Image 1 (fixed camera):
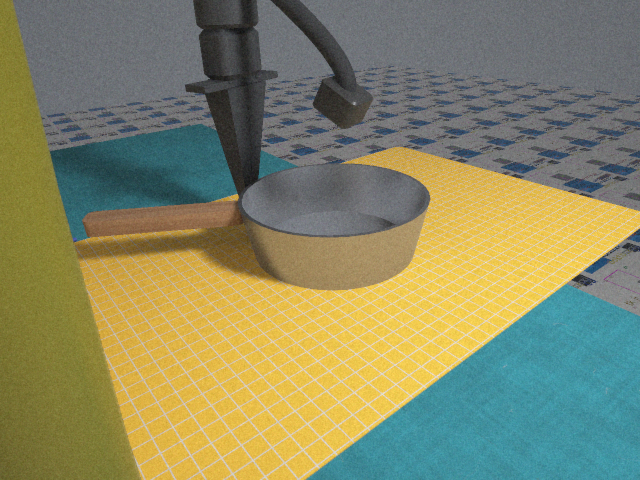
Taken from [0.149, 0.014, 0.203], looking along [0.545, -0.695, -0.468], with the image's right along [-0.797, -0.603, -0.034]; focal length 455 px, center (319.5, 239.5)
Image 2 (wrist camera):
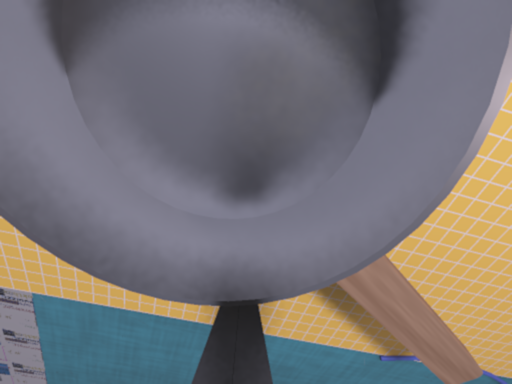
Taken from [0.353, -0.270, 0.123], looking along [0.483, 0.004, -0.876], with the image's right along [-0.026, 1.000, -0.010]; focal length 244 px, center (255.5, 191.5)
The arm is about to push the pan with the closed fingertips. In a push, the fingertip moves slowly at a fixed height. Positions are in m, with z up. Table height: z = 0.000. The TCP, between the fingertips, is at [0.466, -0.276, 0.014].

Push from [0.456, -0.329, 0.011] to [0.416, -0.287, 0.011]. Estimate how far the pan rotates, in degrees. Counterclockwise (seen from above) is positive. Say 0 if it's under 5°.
14
